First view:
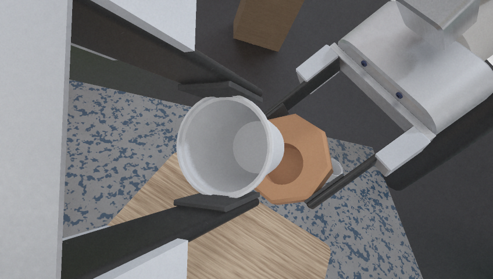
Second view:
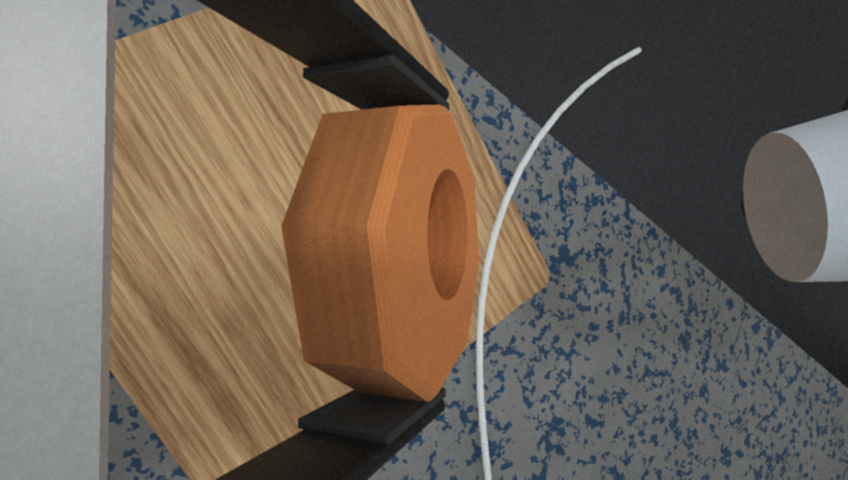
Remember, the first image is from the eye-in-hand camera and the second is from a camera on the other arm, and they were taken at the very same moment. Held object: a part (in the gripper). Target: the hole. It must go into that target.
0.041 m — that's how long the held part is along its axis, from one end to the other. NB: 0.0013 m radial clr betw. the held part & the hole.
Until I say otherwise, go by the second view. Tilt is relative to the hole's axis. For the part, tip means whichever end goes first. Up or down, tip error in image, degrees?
Down 9°

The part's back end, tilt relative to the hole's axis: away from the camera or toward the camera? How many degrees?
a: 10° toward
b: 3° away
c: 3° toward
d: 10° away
d

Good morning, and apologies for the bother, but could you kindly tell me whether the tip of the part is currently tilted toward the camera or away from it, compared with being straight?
Toward
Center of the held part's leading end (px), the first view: (257, 147)
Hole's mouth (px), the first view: (281, 163)
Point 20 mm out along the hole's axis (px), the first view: (274, 157)
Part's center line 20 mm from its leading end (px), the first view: (242, 146)
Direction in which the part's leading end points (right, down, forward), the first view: [0.38, 0.03, 0.93]
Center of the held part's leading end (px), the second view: (779, 207)
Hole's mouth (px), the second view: (449, 234)
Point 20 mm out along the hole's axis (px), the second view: (533, 235)
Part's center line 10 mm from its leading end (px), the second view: (837, 198)
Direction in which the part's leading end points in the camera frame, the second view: [-0.97, 0.15, 0.19]
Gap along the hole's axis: 67.0 mm
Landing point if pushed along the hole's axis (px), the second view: (450, 212)
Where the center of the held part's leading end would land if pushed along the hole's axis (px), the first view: (286, 169)

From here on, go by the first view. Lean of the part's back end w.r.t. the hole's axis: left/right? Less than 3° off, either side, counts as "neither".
neither

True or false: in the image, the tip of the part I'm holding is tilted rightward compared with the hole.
True
